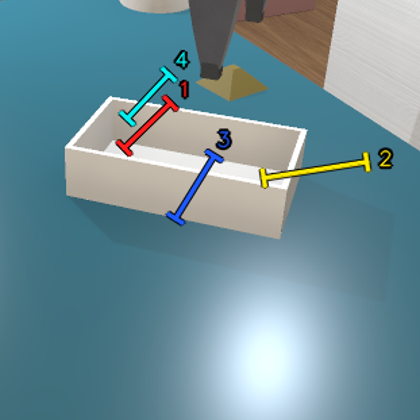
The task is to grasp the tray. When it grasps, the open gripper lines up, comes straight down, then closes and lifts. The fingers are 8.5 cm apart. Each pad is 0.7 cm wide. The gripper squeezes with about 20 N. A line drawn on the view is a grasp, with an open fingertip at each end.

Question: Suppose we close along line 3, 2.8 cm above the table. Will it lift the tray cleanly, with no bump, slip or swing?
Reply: Yes
